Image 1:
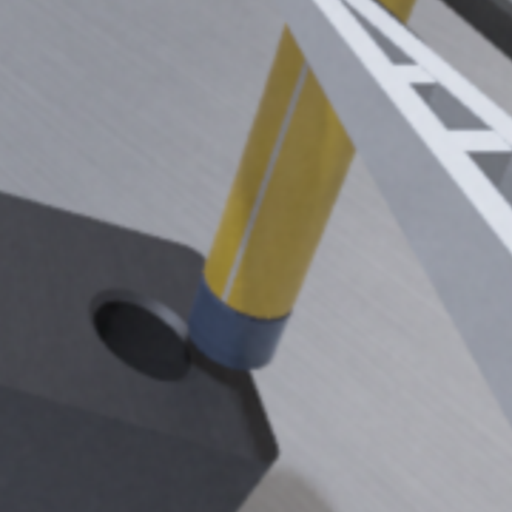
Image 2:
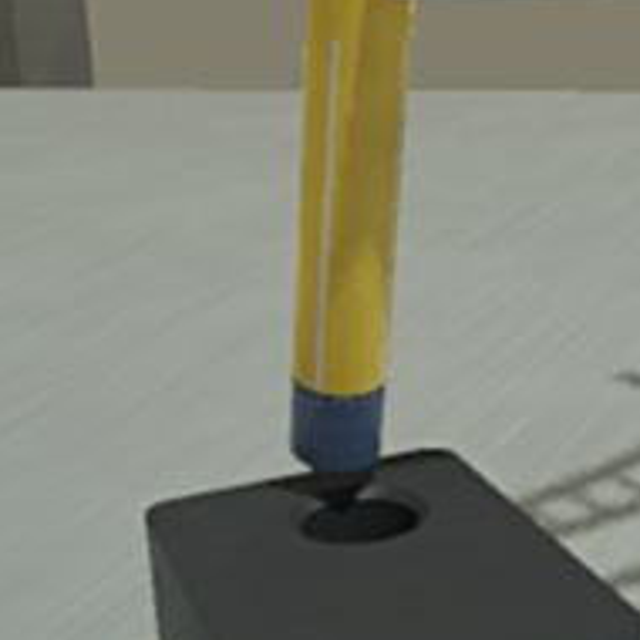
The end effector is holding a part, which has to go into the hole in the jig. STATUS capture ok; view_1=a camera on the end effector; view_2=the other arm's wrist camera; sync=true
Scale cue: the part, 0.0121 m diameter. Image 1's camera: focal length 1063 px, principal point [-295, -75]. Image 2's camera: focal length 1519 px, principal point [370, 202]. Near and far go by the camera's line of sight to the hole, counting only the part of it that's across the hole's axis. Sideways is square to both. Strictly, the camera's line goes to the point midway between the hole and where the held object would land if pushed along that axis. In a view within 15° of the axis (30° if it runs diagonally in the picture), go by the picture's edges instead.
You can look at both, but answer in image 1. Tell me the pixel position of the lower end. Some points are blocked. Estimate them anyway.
[228, 340]

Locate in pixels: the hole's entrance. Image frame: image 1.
[145, 333]

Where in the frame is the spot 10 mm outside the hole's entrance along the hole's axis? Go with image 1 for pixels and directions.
[173, 287]

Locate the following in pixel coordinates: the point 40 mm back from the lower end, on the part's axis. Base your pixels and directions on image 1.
[304, 132]

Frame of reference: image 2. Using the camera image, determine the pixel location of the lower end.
[334, 452]

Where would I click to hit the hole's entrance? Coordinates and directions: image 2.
[358, 513]

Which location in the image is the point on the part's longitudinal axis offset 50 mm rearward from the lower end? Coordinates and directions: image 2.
[356, 84]

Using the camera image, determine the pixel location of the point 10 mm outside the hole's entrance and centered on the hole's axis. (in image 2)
[352, 436]

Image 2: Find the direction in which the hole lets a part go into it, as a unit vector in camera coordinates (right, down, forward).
[0.07, 0.97, 0.22]

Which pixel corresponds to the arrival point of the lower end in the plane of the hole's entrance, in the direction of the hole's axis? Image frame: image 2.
[337, 481]

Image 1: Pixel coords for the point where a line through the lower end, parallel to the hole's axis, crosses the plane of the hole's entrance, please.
[216, 358]

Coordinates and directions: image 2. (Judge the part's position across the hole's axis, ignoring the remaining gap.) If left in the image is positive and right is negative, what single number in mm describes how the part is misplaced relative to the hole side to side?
+2.4 mm

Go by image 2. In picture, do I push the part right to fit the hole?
Yes

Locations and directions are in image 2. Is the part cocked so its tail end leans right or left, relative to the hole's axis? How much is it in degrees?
Right, 7 degrees

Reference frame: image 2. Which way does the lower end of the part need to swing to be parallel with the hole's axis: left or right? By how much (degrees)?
Right, 7 degrees

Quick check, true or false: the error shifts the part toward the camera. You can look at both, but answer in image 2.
False

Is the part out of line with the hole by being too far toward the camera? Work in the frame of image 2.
No

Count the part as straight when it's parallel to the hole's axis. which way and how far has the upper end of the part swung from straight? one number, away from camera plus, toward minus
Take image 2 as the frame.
-11°

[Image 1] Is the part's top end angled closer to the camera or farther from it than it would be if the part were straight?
It's angled closer to the camera.

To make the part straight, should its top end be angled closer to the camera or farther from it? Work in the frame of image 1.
It should be angled farther from the camera.

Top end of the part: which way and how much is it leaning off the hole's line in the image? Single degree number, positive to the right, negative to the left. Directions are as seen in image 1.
-9°
